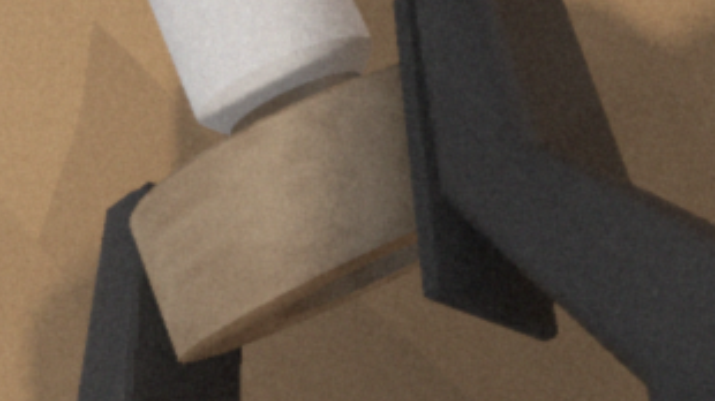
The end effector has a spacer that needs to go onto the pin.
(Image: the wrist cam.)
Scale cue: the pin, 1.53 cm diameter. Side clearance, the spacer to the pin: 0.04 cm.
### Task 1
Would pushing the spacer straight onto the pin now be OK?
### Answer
Yes. It's lined up and straight, so slide it straight on.
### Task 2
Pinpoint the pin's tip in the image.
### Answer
(296, 105)
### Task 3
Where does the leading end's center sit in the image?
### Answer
(313, 143)
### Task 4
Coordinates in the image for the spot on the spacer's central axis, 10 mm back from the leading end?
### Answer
(368, 267)
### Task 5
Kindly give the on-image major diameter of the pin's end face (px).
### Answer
143 px
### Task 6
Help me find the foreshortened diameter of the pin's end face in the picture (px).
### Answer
33 px
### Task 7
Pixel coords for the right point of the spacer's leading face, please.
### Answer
(489, 62)
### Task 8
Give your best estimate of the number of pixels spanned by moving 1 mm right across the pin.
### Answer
12.7
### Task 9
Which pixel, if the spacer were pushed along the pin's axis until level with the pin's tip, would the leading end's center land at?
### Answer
(296, 105)
